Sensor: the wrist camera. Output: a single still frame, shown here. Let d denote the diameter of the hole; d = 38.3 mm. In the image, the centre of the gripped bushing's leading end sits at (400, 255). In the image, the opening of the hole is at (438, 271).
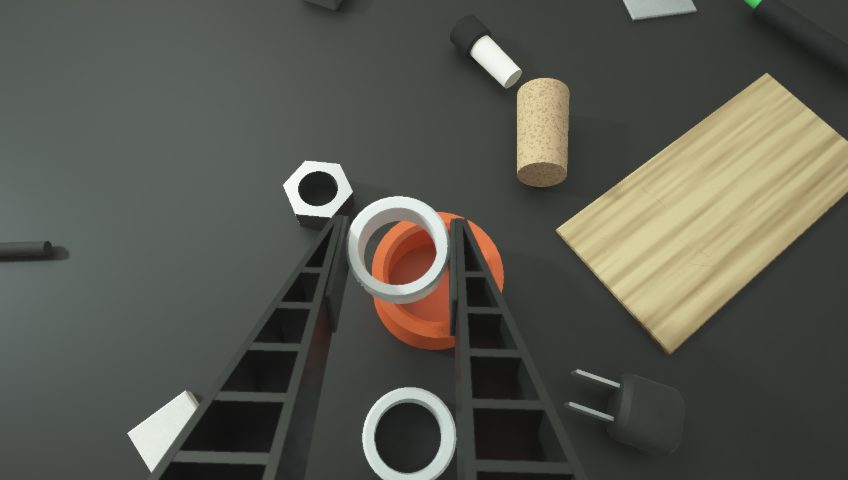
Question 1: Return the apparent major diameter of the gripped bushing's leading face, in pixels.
96
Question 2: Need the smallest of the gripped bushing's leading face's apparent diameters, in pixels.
93
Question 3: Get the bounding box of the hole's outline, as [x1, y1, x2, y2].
[388, 226, 487, 320]
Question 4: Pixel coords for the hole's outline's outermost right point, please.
(487, 280)
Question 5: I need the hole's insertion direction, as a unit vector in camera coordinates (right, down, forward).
[-0.07, 0.38, 0.92]
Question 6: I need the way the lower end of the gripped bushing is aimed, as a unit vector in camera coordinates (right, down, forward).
[0.01, 0.23, 0.97]
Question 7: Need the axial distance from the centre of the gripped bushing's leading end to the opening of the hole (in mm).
18.9
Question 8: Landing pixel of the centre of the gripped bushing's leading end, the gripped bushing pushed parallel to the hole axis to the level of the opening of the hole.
(399, 273)
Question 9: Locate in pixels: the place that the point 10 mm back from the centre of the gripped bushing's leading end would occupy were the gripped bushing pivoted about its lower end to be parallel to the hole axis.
(401, 245)
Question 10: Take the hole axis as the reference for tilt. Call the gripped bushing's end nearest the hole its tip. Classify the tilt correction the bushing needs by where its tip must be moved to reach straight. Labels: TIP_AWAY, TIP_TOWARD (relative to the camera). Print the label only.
TIP_TOWARD
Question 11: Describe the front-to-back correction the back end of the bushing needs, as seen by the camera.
Leaning away from the camera
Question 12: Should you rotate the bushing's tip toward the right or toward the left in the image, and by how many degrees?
Toward the left, 3°
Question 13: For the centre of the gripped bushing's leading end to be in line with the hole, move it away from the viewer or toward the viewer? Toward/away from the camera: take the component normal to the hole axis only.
away
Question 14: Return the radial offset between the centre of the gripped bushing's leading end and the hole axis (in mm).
14.9
